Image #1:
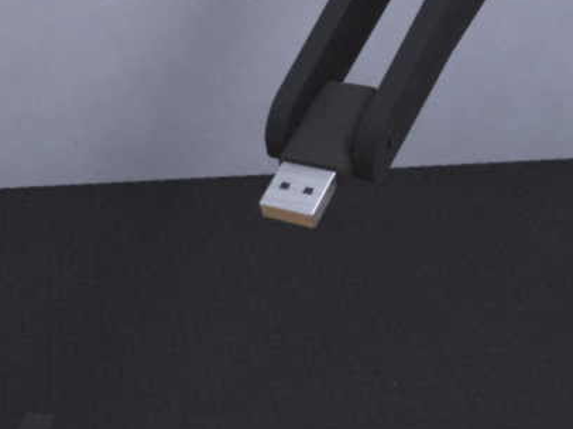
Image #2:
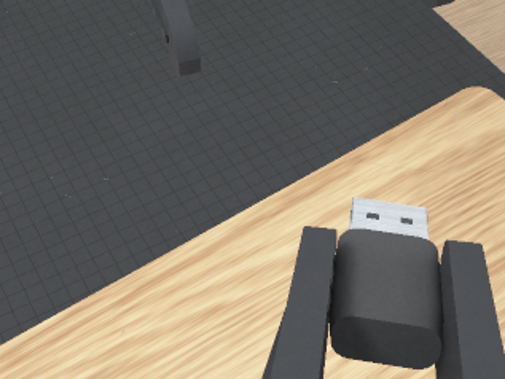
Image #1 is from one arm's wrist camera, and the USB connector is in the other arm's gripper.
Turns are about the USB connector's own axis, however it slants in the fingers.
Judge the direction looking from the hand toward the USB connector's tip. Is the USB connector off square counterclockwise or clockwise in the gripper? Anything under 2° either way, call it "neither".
clockwise

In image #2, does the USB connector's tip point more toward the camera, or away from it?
away
